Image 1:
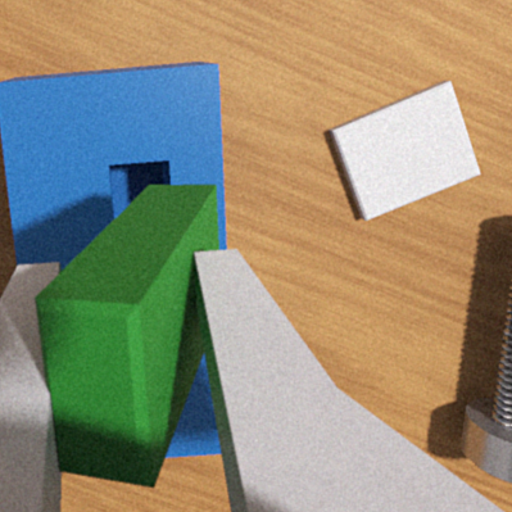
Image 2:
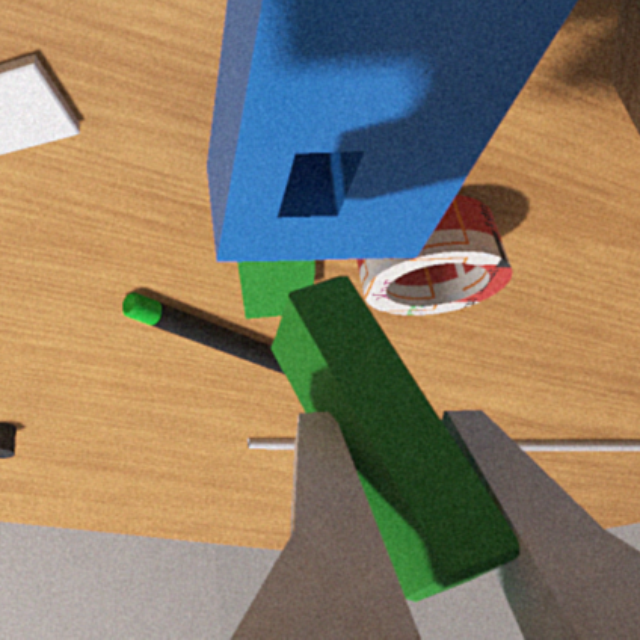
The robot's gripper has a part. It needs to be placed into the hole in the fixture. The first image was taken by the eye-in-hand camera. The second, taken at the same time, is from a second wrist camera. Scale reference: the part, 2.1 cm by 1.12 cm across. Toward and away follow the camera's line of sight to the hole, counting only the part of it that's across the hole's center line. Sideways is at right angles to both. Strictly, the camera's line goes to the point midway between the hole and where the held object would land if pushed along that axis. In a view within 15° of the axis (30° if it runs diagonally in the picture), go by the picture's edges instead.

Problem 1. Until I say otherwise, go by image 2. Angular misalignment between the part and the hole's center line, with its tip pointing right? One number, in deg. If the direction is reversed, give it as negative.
-19
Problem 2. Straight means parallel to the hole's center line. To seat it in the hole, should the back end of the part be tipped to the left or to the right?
left
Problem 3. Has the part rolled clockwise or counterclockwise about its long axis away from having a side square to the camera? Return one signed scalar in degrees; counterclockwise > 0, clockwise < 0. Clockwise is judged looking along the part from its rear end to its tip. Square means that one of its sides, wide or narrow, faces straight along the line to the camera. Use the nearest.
-22
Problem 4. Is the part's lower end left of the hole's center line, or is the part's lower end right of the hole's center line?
Left
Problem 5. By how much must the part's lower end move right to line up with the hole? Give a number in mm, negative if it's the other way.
6.6
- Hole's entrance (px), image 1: [142, 214]
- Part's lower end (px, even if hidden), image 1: [187, 242]
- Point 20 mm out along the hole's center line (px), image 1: [148, 243]
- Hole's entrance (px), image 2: [317, 186]
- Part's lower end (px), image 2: [304, 309]
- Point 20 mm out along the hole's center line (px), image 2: [336, 275]
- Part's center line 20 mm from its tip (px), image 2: [363, 410]
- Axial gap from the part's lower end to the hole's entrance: 26.1 mm
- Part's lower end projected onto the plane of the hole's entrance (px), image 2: [283, 192]
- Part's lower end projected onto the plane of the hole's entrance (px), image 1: [172, 205]
